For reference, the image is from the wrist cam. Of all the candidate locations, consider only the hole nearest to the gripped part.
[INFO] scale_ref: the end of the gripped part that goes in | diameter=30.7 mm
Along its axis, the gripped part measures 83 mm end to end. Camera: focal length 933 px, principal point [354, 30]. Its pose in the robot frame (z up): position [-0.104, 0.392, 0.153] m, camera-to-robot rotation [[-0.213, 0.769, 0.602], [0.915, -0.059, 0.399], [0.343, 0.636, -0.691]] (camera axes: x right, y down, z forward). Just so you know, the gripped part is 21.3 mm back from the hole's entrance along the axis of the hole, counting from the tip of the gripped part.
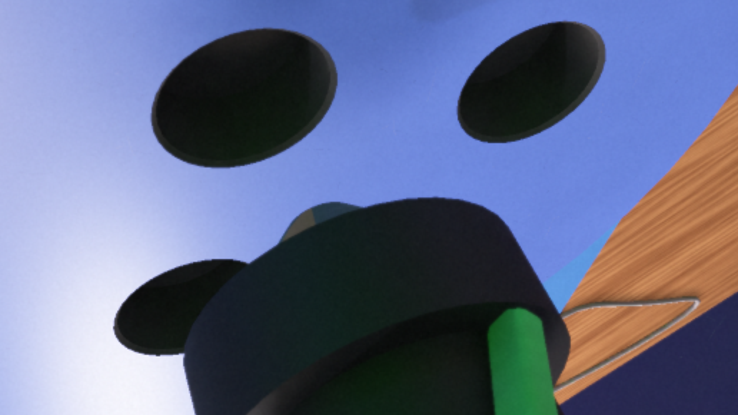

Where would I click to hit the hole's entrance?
[247, 102]

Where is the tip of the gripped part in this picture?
[321, 226]

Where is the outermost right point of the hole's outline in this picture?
[330, 68]

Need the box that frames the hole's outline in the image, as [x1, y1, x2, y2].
[157, 33, 331, 164]

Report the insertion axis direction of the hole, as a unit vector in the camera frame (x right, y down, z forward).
[-0.34, -0.64, 0.69]

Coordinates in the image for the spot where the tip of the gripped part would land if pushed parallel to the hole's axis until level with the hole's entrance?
[283, 134]

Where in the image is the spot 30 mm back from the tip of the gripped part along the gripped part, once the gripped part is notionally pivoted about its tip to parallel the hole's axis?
[387, 390]

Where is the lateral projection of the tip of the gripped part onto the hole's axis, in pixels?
[283, 196]

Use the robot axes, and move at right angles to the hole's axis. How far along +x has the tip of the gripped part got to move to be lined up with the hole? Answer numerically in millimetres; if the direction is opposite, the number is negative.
-9.3

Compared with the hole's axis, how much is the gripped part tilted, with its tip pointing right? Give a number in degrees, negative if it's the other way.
0.0

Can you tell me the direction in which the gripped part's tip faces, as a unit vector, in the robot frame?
[0.00, 0.00, -1.00]

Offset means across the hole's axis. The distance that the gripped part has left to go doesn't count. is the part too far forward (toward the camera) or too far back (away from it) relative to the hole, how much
too far back, 11.9 mm

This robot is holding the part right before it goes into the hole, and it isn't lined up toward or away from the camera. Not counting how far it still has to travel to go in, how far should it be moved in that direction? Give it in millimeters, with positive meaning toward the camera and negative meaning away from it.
+11.9 mm

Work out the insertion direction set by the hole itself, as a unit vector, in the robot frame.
[0.00, 0.00, -1.00]

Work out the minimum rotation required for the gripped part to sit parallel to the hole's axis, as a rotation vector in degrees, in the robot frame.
[0, 0, 0]
